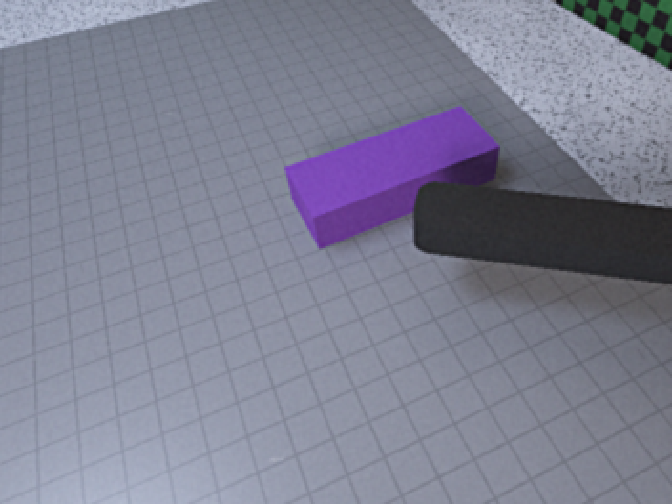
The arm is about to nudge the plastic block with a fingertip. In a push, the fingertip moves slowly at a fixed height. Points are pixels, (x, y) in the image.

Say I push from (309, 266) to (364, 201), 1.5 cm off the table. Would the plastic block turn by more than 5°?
Yes
